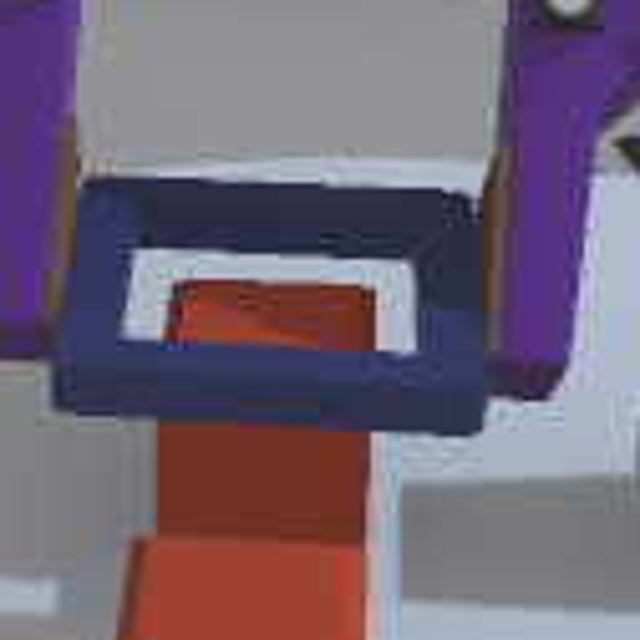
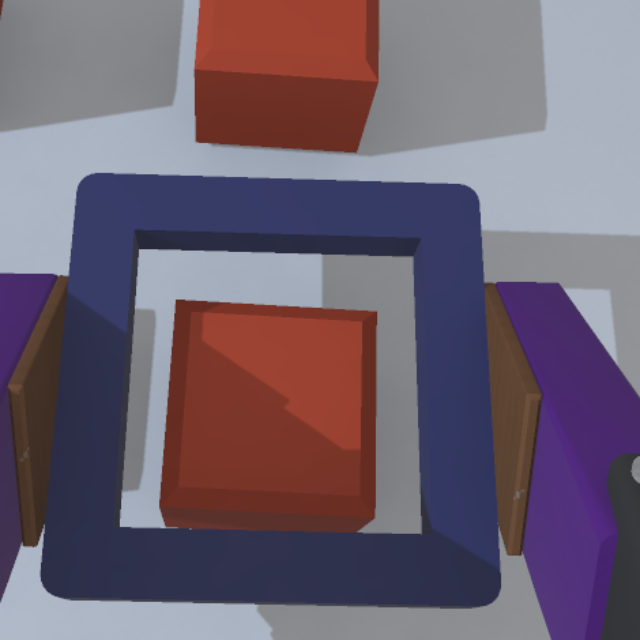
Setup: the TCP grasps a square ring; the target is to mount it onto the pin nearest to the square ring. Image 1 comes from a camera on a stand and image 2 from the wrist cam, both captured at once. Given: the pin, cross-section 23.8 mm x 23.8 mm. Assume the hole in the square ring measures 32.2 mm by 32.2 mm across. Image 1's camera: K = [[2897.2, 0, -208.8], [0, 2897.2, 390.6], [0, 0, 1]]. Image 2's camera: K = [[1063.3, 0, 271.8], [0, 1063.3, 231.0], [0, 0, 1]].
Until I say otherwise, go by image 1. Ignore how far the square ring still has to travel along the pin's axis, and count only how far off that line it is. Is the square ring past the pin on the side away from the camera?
No
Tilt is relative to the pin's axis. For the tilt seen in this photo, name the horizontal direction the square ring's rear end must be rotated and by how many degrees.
Left, 1.6°
